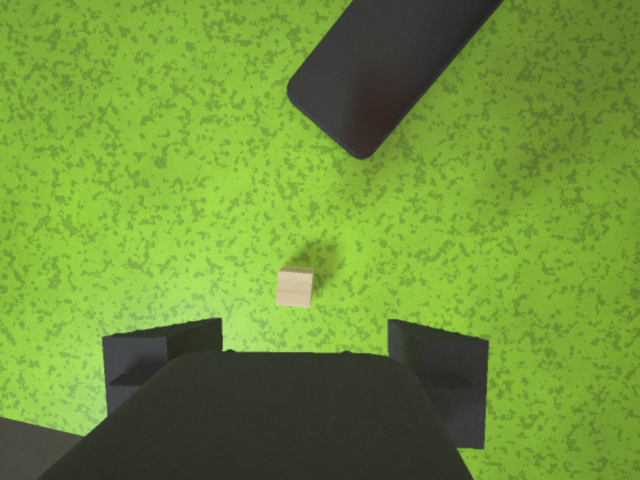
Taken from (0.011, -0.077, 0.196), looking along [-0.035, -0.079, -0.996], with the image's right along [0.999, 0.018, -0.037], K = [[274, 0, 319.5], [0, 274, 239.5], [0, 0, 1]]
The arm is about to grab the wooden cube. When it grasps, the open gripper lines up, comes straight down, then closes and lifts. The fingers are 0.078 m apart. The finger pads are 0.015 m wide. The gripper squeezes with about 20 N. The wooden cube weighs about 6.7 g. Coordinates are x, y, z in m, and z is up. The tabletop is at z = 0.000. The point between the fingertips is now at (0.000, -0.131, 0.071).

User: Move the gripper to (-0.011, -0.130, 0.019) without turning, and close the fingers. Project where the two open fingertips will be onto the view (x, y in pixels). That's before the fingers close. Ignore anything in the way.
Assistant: (238, 297) and (355, 297)

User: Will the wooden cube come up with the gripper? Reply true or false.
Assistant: true

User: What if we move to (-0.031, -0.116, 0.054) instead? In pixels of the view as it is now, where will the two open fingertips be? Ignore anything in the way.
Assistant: (179, 290) and (324, 290)

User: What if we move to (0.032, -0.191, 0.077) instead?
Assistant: (287, 462) and (456, 467)

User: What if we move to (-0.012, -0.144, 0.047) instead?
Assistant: (220, 335) and (356, 336)

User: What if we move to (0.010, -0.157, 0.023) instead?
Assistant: (266, 340) and (385, 341)

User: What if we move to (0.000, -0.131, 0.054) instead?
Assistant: (235, 319) and (380, 320)

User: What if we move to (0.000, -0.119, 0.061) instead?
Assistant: (230, 300) and (384, 301)
